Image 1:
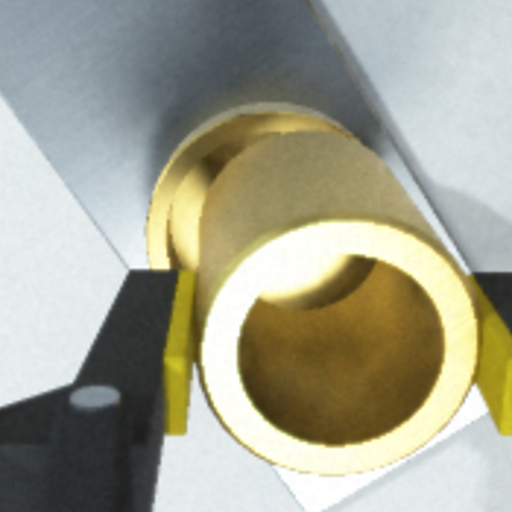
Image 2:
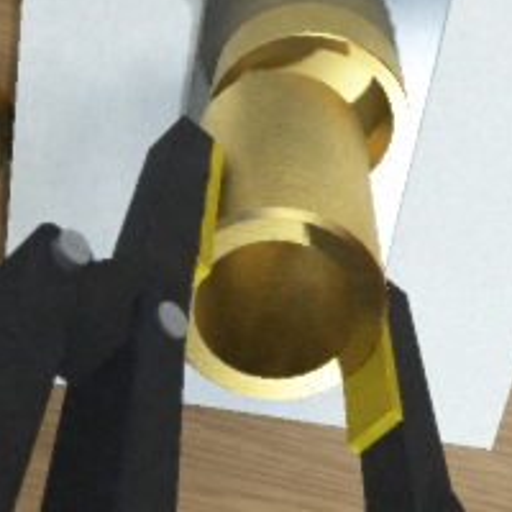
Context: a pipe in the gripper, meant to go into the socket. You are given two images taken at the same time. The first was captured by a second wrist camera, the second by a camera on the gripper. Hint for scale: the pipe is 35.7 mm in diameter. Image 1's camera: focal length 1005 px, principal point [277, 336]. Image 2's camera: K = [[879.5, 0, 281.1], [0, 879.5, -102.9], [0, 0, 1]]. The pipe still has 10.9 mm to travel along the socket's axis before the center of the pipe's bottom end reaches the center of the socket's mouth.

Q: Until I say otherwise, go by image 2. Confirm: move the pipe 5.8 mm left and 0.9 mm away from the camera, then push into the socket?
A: No. That move goes the wrong way. Tilt the pipe's back end 5° away from the camera, pivoting on its leading end. Move the pipe 5.8 mm right and 0.9 mm away from the camera. Then slide it straight in.
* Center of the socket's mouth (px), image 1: [273, 240]
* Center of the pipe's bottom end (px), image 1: [305, 237]
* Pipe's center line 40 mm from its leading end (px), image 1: [333, 329]
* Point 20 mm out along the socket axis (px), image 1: [276, 269]
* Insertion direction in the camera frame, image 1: [-0.03, -0.32, 0.95]
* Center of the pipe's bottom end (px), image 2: [280, 149]
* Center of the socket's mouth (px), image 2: [308, 124]
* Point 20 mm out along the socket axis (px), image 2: [307, 182]
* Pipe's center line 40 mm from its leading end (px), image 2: [276, 277]
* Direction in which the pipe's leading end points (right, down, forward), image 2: [0.01, -0.25, 0.97]
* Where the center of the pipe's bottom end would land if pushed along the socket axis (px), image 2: [282, 119]
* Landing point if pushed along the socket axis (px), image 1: [301, 223]
